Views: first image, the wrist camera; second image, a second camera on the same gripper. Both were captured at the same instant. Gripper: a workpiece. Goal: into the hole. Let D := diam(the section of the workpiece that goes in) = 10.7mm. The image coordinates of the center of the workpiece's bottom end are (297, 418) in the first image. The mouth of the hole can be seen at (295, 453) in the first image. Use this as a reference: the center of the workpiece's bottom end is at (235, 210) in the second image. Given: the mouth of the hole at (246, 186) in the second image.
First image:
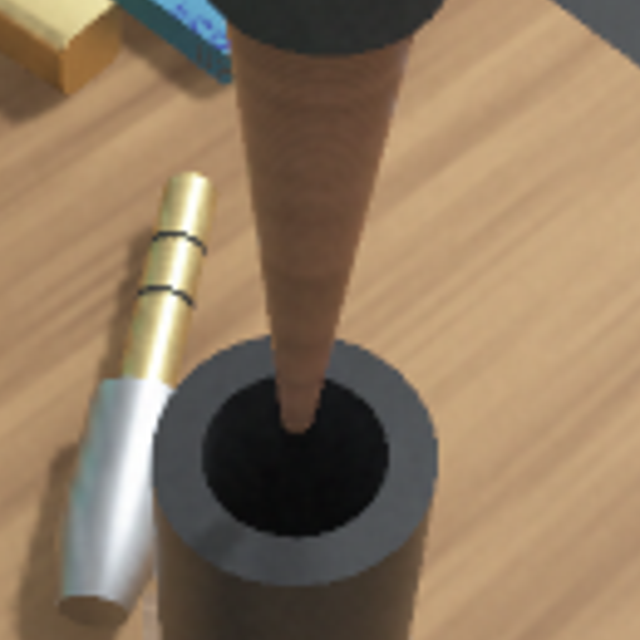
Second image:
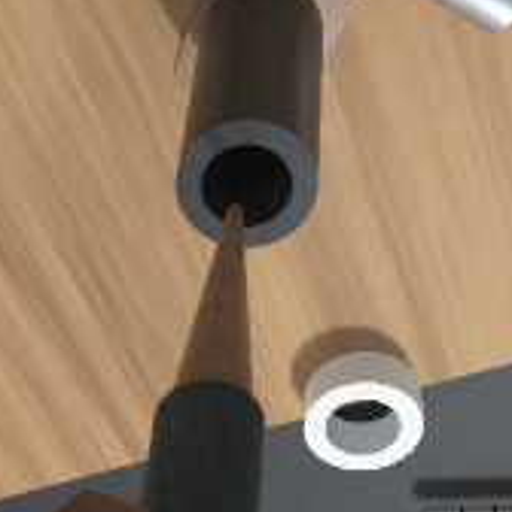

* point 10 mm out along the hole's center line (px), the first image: (300, 379)
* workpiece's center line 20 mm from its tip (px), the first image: (307, 249)
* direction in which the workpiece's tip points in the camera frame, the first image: [-0.11, 0.62, 0.78]
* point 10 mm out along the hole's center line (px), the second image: (242, 225)
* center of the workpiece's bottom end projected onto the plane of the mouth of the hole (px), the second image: (238, 183)
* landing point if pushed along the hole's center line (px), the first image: (294, 469)
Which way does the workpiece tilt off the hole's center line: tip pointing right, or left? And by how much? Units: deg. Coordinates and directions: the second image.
0°
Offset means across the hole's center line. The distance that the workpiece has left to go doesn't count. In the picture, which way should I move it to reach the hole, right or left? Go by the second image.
right
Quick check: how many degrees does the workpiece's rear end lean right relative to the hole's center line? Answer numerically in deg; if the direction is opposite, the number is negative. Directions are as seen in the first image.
0
